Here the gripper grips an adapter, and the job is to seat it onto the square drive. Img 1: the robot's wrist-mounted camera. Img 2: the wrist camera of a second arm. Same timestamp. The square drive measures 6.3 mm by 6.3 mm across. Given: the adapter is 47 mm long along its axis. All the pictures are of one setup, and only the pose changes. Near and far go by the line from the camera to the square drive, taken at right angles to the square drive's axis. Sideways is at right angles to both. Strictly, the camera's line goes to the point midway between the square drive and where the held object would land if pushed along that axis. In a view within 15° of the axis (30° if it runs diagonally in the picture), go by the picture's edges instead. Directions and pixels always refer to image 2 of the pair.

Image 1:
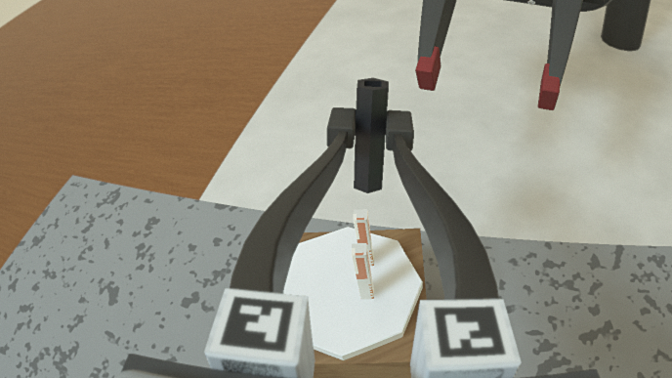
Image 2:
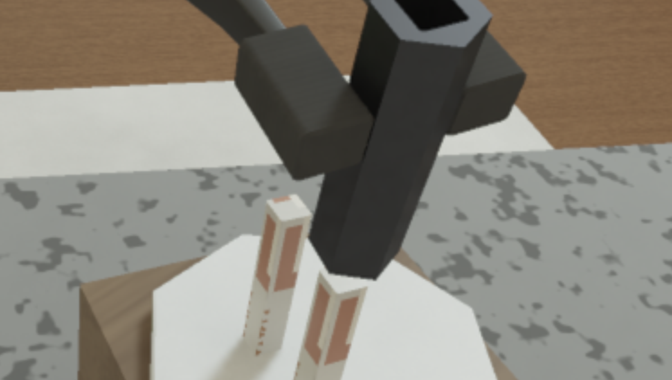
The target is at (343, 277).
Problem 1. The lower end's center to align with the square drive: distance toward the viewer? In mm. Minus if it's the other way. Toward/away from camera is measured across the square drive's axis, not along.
-7.2

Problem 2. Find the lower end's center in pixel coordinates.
(352, 246)

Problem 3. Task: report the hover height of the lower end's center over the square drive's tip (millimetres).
13.0 mm

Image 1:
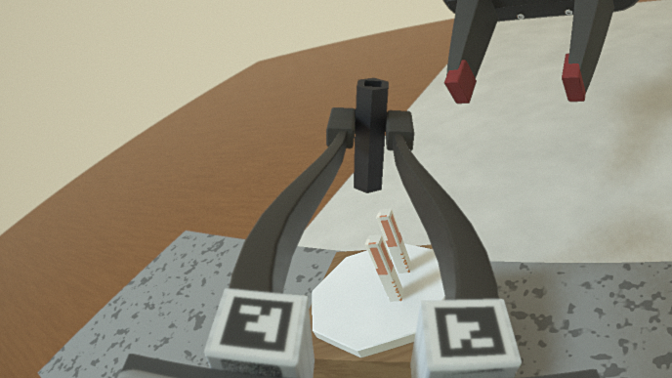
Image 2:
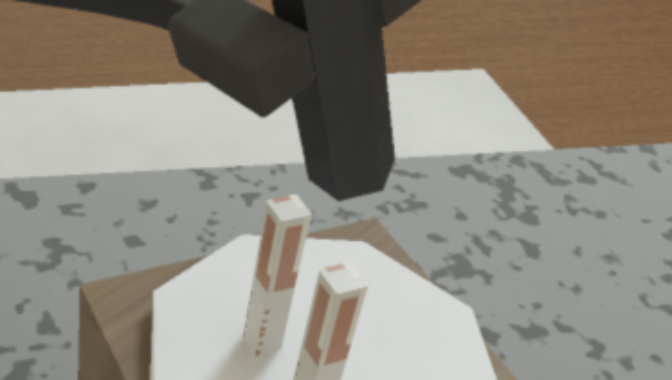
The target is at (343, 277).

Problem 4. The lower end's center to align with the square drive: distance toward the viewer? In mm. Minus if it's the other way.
4.0

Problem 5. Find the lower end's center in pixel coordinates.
(351, 170)

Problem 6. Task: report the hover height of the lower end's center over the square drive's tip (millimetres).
19.1 mm

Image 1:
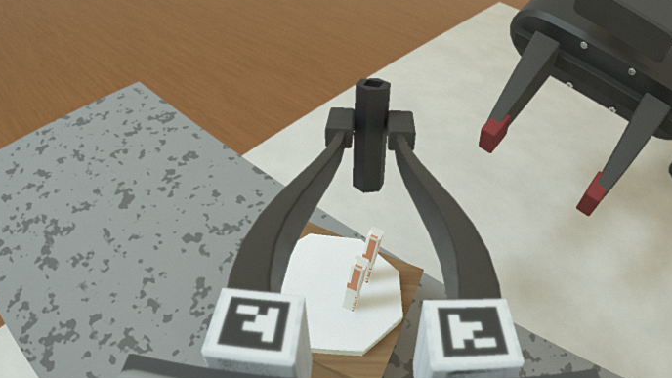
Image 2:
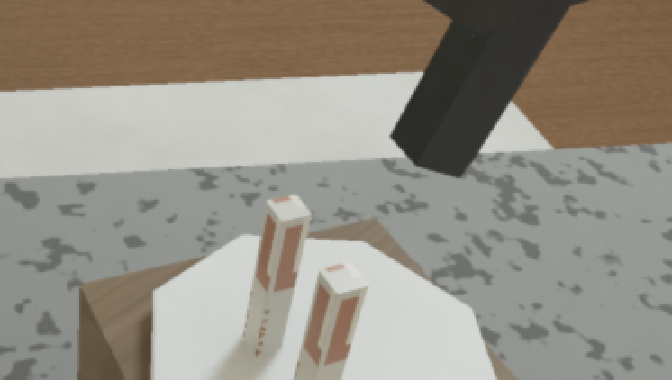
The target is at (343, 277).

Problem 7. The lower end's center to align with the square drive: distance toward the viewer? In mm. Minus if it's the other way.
5.1

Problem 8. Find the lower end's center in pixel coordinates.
(431, 149)

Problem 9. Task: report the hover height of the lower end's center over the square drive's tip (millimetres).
25.7 mm
